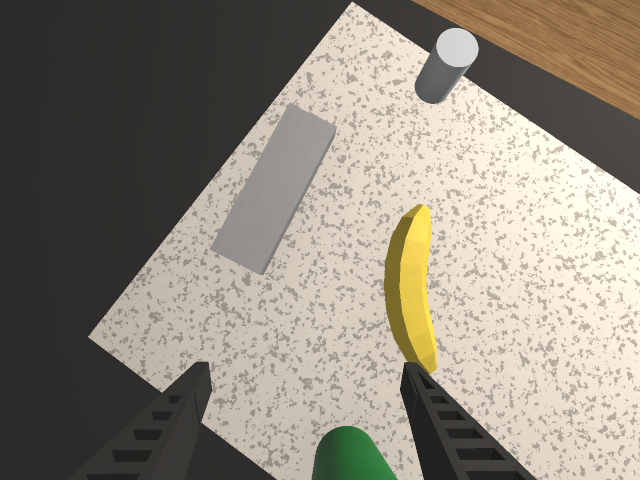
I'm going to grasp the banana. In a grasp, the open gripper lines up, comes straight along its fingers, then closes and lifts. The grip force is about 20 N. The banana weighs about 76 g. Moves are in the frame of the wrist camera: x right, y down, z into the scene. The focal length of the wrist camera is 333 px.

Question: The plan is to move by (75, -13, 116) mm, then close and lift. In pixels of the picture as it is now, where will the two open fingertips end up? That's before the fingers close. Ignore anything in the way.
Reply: (352, 300) and (459, 301)

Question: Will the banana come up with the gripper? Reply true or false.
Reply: true

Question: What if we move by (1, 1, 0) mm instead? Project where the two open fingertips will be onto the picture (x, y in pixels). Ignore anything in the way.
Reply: (212, 378) and (403, 379)

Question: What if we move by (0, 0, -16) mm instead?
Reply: (197, 392) and (411, 392)

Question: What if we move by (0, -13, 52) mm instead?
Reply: (239, 319) and (380, 320)

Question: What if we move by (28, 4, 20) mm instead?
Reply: (279, 367) and (447, 368)

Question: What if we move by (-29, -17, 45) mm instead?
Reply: (186, 315) and (334, 316)

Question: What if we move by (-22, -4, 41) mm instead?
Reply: (195, 339) and (346, 340)

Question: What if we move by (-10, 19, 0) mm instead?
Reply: (187, 417) and (379, 417)

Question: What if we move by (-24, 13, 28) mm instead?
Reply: (183, 379) and (345, 379)
